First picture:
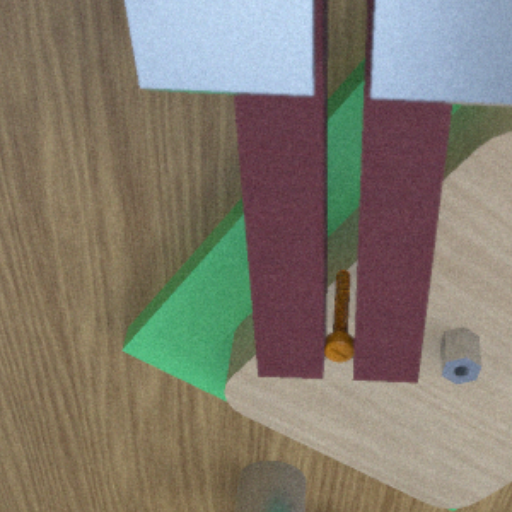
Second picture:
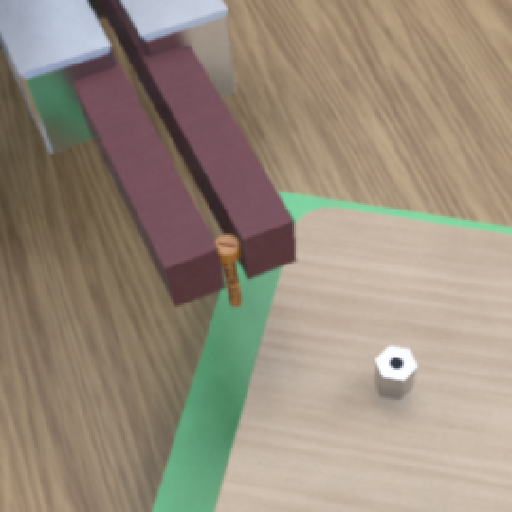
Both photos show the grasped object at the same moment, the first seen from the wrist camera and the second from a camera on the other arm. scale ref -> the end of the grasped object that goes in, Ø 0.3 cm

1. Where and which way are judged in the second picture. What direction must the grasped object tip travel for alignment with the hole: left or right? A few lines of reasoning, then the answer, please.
Tip at (235, 302), hole at (396, 363)
Gap along the axis ≈ 2.3 mm
Pushed straight in, it lands at (236, 308)
Its miss has a component of 158.9 px left
Scale that way ≈ 4.22 px/mm
Offset = 158.9 / 4.22 = 37.7 mm
Answer: right
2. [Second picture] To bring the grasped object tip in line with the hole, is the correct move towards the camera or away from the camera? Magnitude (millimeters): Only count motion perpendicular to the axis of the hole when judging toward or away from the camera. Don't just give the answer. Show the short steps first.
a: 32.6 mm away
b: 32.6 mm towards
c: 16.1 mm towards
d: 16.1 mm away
The second picture: tip at (235, 302), hole at (396, 363)
The first picture: tip at (343, 274), hole at (461, 371)
Let g be the gap along the axis, d the offset away from the second picture's camera, and s the offset to the right in the second picture
s ≈ -37.7 mm
In the second picture it looks 9.1 mm out along the axis: 0.53 g + 0.84 d + 0.15 s = 9.1
In the first picture it looks -21.0 mm out along the axis: 0.75 g - 0.55 d + 0.37 s = -21.0
Solving: g = 2.4 mm, d = 16.1 mm
Answer: c
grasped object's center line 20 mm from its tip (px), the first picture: (339, 347)
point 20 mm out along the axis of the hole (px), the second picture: (403, 313)
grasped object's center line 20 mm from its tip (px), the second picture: (227, 249)
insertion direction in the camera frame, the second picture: [0.00, 0.45, 0.89]
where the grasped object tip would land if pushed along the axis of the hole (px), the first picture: (343, 267)
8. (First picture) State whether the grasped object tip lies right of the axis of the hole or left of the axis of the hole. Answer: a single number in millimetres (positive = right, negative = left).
-25.1
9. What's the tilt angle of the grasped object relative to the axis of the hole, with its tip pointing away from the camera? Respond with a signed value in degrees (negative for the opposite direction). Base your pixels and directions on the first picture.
0
